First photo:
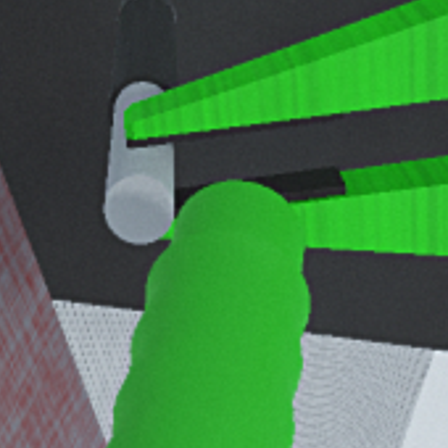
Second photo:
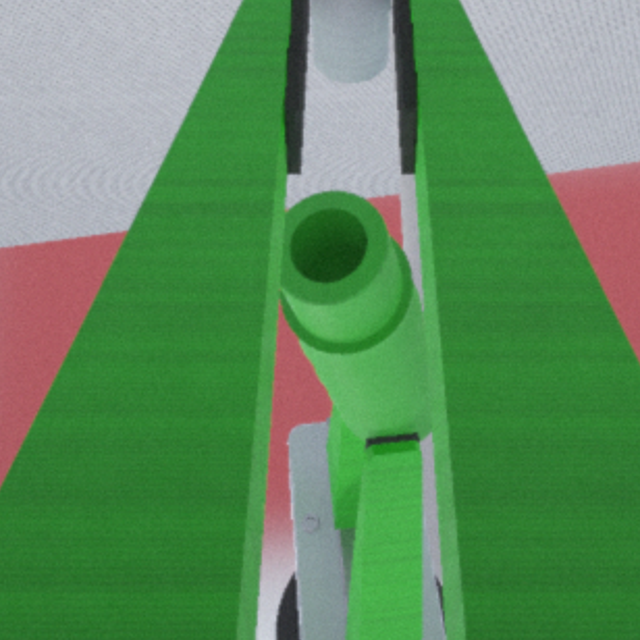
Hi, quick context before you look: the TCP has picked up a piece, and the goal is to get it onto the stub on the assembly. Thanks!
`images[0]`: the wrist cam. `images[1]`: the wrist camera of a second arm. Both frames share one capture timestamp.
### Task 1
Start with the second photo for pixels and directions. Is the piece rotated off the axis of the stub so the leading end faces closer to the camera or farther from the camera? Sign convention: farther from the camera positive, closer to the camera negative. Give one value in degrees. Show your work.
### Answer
Leading end at (328, 244)
50 mm back along its center line: (378, 362)
If it were straight, that would be at (331, 412)
The difference has a component of 45.1 px farther from the camera
At about 5.19 px/mm, that's 45.1 / 5.19 = 8.7 mm
Its tail end leans asin(8.7 / 50) = 10° that way, so its leading end points closer to the camera
Final answer: -10

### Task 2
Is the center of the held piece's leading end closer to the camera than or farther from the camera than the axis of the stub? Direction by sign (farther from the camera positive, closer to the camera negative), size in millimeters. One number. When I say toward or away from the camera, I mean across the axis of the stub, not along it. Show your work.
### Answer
The second photo: leading end at (328, 244), stub at (350, 56)
The first photo: leading end at (239, 238), stub at (139, 210)
Let g be the gap along the axis, d the offset away from the second photo's camera, and s the offset to the right in the second photo
s ≈ -3.5 mm
In the second photo it looks 28.2 mm out along the axis: 0.72 g - 0.69 d - 0.01 s = 28.2
In the first photo it looks 14.2 mm across the axis (right is positive): -0.99 d + 0.17 s = 14.2
Solving: g = 24.8 mm, d = -14.9 mm
Final answer: -14.9

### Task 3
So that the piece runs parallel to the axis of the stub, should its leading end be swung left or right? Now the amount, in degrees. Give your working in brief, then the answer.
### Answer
Leading end at (328, 244)
50 mm back along its center line: (378, 362)
If it were straight, that would be at (331, 412)
The difference has a component of 48.4 px right
At about 5.4 px/mm, that's 48.4 / 5.4 = 9.0 mm
Its tail end leans asin(9.0 / 50) = 10° that way, so its leading end points left
Final answer: 10° right
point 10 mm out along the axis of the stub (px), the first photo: (138, 234)
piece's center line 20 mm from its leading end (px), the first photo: (222, 325)
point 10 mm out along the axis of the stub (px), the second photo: (350, 103)
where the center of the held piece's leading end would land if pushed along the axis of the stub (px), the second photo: (326, 133)
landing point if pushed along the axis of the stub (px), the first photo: (231, 178)

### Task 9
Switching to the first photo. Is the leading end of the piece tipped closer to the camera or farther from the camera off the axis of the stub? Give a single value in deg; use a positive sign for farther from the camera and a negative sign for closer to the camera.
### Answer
-11

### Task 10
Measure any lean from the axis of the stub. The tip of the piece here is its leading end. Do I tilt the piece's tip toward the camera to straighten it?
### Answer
No.

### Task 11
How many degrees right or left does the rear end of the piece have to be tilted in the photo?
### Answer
9° right.
